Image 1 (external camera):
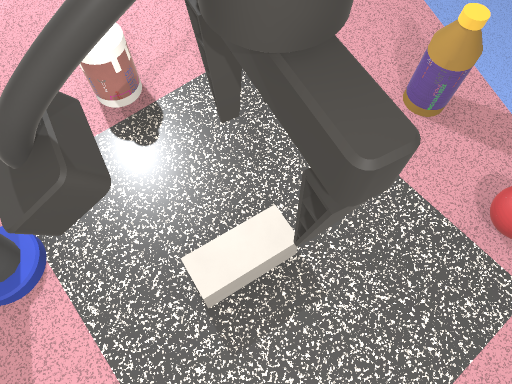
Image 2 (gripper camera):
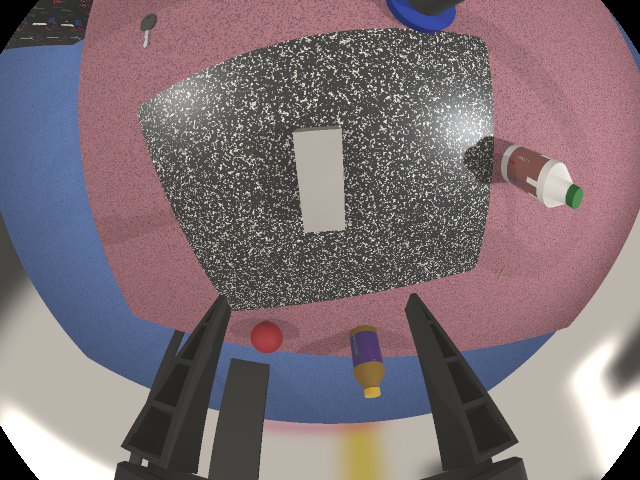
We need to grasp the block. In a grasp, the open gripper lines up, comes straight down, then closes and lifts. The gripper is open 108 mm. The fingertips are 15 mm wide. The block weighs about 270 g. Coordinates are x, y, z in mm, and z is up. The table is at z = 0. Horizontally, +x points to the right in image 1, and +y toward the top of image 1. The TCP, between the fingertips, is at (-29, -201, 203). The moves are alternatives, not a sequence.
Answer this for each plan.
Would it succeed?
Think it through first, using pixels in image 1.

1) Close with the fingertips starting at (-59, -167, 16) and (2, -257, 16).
Open fingertips: (234, 226) and (287, 304)
Their height above the table: 16 mm
Way in: clear.
The fingers overlap it by 35 mm from their tips.
Width at the pads: 50 mm
Once gripped, the pads press on it head-on.
Weight: about 270 g
Center of mass: (241, 256), 14 mm horizontally from the middle of where it's gripped
The pads can hold that.
Answer: Yes.

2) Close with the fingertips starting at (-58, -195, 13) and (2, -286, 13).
Open fingertips: (234, 250) and (288, 332)
Their height above the table: 13 mm
Way in: a finger hits the block at (237, 233).
Answer: No.

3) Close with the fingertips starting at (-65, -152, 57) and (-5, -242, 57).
Open fingertips: (227, 200) and (283, 281)
Their height above the table: 57 mm
Way in: clear.
Between the pads: nothing. They close 6 mm short of it.
Answer: No.

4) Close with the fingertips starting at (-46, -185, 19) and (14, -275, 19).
Open fingertips: (244, 240) and (300, 320)
Their height above the table: 19 mm
Way in: a finger hits the block at (248, 224).
Answer: No.
